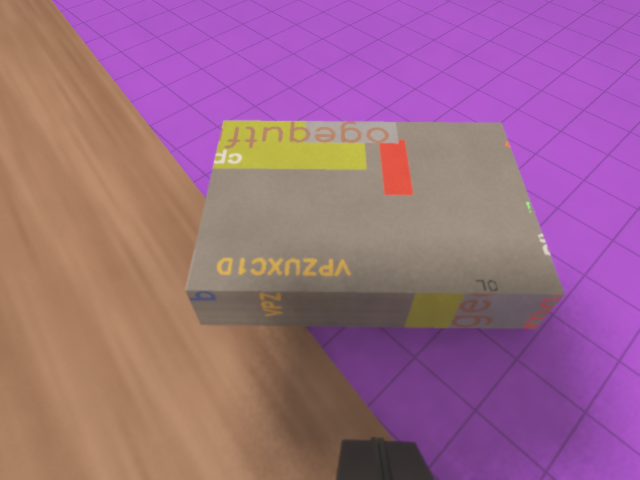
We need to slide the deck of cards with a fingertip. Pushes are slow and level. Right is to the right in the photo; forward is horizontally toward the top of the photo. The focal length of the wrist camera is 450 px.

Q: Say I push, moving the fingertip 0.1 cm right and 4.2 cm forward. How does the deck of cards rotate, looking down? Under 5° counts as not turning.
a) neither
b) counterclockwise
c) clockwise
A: a

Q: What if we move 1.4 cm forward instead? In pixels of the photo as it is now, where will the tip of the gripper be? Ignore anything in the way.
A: (371, 382)
